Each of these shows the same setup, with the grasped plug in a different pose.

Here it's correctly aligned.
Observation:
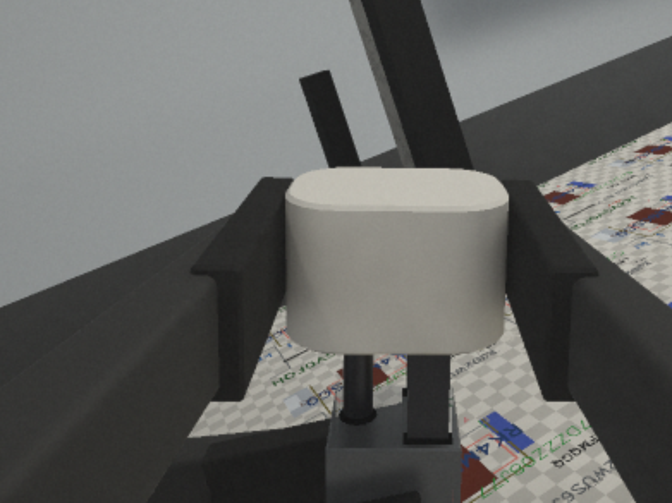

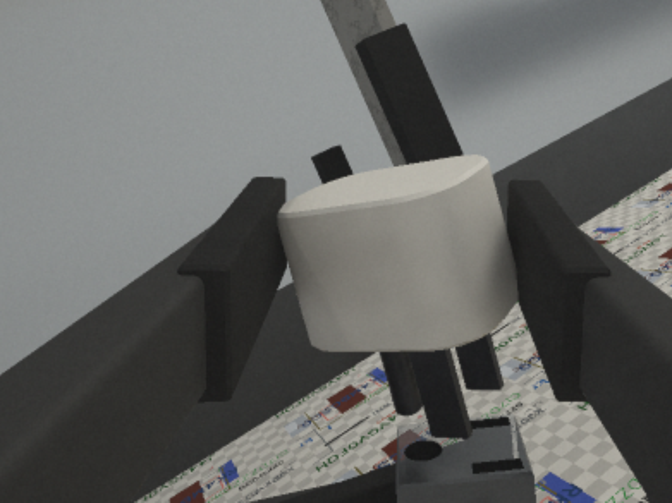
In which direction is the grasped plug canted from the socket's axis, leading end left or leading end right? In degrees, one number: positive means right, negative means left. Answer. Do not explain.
10
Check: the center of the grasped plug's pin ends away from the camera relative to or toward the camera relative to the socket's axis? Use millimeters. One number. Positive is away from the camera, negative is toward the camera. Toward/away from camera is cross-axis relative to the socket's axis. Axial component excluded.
0
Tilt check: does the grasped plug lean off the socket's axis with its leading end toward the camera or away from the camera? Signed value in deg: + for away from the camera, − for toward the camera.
2
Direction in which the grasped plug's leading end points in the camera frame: [0.26, 0.96, 0.07]
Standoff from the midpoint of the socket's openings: 6 mm

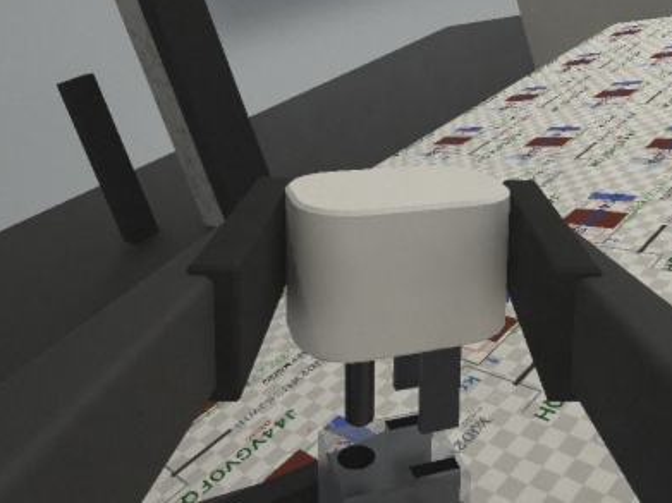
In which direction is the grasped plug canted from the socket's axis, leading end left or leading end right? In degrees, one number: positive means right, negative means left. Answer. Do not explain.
0
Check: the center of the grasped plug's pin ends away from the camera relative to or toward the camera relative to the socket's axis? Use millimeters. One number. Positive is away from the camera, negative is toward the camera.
0
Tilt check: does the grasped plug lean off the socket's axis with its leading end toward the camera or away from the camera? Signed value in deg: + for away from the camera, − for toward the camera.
0
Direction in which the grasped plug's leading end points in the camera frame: [-0.02, 0.99, 0.13]
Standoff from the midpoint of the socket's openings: 6 mm

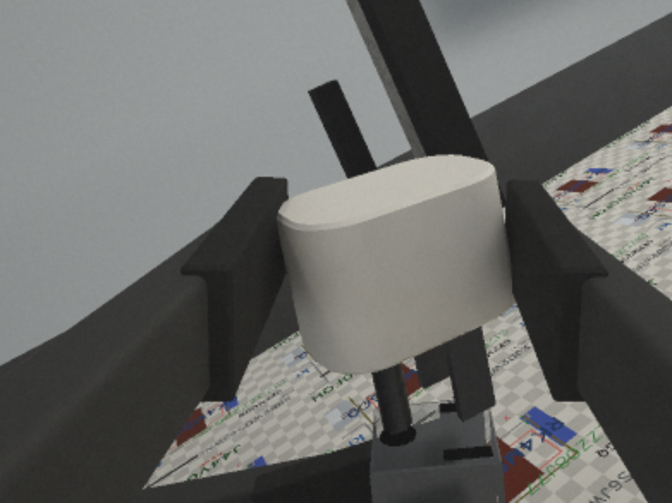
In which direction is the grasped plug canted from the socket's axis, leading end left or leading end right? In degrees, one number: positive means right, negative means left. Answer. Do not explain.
6
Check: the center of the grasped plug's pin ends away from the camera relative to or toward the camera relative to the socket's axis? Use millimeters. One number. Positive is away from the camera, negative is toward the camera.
-2
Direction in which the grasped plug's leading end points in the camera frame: [0.19, 0.97, 0.13]
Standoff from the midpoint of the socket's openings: 5 mm

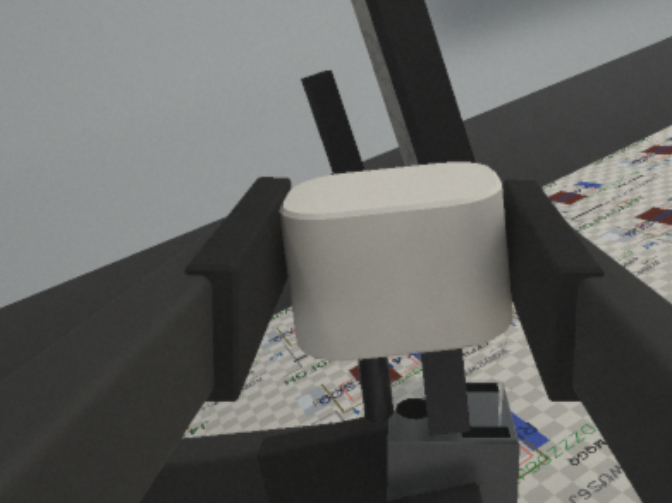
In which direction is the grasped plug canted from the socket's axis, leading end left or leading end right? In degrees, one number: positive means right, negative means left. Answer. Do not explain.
7
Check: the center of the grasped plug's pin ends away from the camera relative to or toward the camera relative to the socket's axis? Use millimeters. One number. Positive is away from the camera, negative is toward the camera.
-3
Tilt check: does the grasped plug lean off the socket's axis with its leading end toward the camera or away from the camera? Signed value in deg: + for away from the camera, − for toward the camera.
1
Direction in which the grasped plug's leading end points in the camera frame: [0.10, 0.99, 0.14]
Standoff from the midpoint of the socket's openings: 1 mm

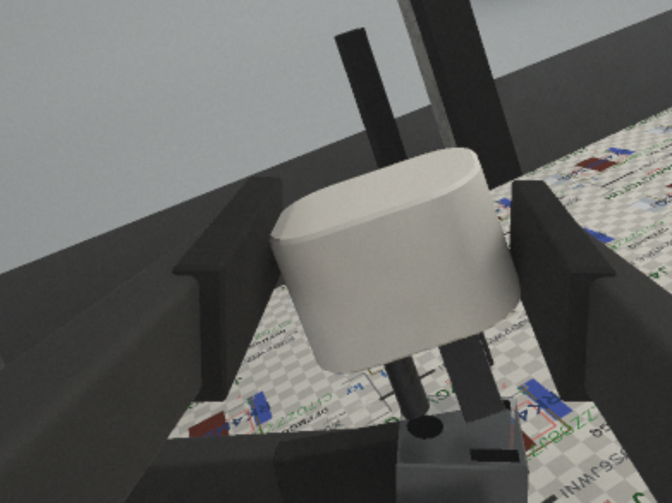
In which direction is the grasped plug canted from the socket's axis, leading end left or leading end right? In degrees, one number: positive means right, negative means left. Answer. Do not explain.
20
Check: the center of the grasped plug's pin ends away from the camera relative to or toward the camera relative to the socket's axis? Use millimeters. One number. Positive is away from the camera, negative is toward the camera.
-1
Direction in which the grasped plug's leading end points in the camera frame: [0.32, 0.93, 0.17]
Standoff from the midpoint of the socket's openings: 5 mm

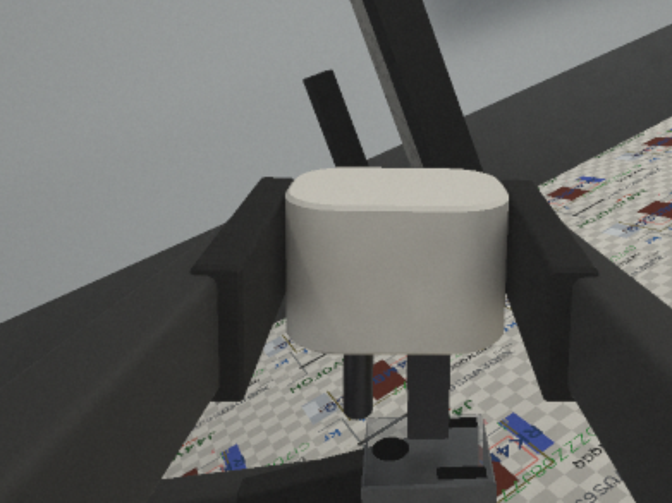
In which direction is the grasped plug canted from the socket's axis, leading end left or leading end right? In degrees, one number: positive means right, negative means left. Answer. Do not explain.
-2
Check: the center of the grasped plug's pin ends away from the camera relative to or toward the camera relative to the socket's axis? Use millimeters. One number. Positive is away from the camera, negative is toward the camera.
0
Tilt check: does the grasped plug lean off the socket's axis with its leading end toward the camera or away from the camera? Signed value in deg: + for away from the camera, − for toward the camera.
0
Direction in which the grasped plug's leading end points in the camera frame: [-0.02, 0.99, 0.13]
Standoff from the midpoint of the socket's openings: 6 mm

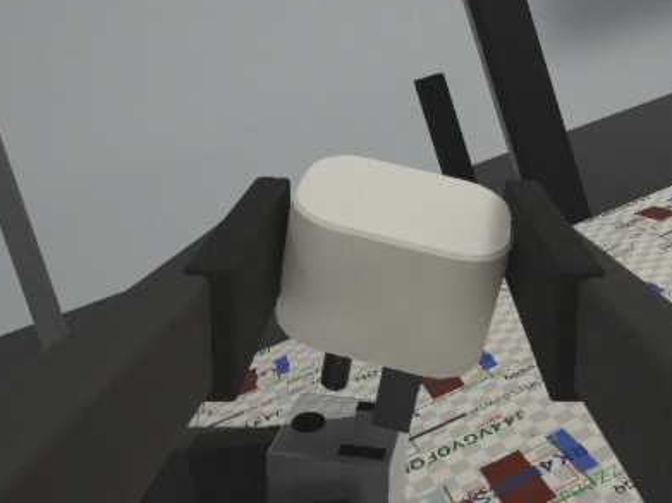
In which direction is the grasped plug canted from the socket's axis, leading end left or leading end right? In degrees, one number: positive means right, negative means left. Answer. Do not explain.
-9
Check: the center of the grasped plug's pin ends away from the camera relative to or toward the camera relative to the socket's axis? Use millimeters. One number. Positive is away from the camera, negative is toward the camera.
-1
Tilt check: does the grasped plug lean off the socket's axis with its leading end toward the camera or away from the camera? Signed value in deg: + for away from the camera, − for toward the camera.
14
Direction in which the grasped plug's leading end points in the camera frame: [-0.19, 0.92, 0.35]
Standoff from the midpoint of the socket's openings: 7 mm
